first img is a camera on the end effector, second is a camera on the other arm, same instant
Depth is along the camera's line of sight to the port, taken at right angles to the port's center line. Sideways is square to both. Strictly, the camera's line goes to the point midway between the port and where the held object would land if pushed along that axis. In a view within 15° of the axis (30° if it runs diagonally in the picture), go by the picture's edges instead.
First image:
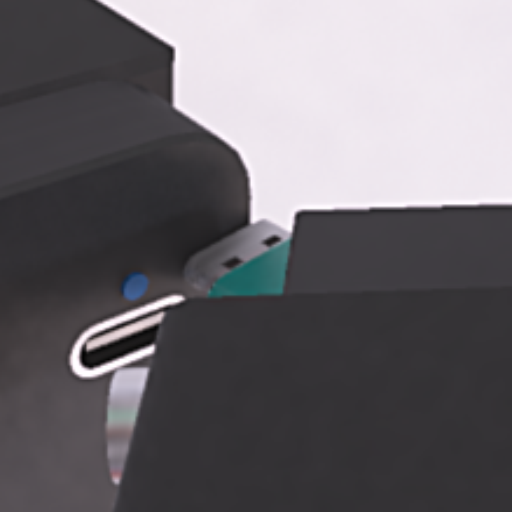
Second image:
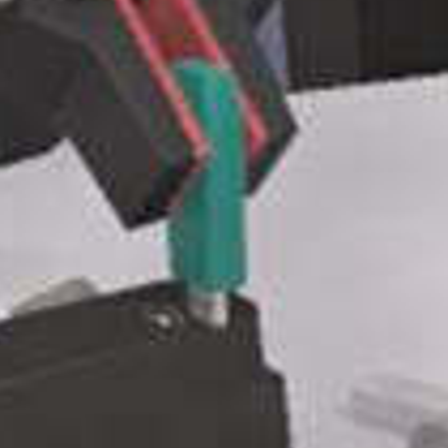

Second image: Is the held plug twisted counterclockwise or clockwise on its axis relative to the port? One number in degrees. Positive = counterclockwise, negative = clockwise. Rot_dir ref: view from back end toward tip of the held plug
8

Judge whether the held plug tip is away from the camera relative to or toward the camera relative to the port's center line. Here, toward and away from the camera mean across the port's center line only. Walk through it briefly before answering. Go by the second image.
The second image: tip at [208, 319], port at [163, 315]
The first image: tip at [227, 250], port at [132, 335]
Let g be the gap along the axis, d the offset away from the second image's camera, and s the offset to the right in the second image
s ≈ 7.2 mm
In the second image it looks -1.6 mm out along the axis: 0.94 g + 0.33 d = -1.6
In the first image it looks 1.2 mm out along the axis: 0.72 g - 0.6 d - 0.35 s = 1.2
Solving: g = 0.3 mm, d = -5.8 mm
Answer: toward

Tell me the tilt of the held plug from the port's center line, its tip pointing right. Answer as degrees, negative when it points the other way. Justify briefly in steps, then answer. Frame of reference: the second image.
Tip at [208, 319]
30 mm back along its center line: [203, 142]
If it were straight, that would be at [187, 144]
The difference has a component of 15.9 px right
At about 6.28 px/mm, that's 15.9 / 6.28 = 2.5 mm
Its back end leans asin(2.5 / 30) = 5° that way, so its tip points left
Answer: -5

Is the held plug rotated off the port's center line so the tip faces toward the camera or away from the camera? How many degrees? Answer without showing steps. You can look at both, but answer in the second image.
toward, 1 degree

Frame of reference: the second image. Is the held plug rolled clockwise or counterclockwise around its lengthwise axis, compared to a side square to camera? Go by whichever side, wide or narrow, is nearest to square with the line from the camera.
counterclockwise

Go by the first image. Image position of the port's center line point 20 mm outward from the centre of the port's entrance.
[301, 478]

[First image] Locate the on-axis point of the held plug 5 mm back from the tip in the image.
[268, 274]

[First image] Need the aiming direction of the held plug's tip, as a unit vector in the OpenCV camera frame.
[-0.71, -0.25, 0.65]

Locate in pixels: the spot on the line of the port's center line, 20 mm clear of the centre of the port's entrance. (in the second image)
[149, 200]

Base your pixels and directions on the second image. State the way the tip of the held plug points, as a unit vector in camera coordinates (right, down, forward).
[-0.03, 0.95, 0.32]

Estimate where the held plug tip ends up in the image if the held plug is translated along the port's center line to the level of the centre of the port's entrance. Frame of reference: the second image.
[208, 321]

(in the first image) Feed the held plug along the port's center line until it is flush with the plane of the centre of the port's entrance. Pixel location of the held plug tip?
[224, 248]

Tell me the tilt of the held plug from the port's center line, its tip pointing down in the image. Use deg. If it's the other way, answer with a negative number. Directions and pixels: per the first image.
4
